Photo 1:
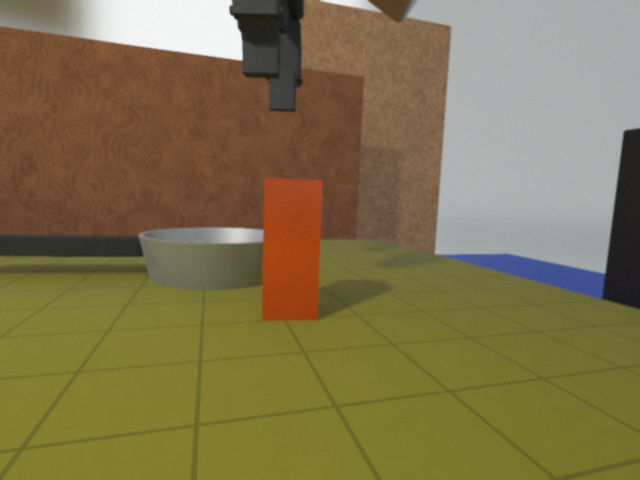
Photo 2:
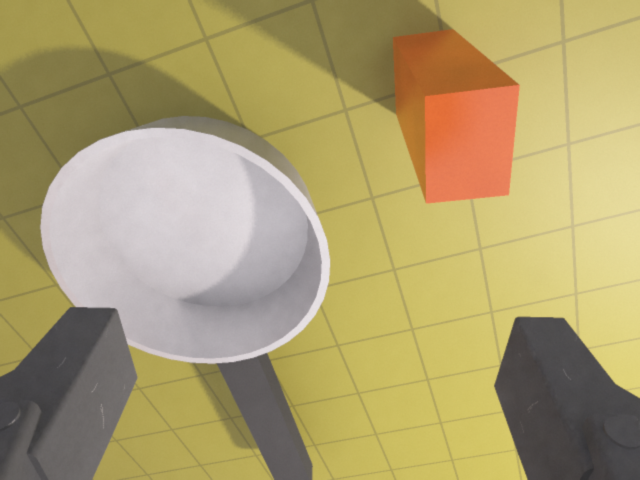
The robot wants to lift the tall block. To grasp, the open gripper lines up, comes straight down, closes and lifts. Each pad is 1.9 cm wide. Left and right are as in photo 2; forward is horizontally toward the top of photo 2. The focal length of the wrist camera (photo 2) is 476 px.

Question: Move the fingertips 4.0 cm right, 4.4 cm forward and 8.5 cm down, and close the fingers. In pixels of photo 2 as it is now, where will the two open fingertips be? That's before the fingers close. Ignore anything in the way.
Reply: (336, 25) and (585, 28)

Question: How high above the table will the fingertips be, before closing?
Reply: 4.8 cm

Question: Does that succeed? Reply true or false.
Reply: false

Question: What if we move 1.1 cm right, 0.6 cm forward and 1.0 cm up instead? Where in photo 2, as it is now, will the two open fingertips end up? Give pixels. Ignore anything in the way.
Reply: (166, 365) and (598, 375)
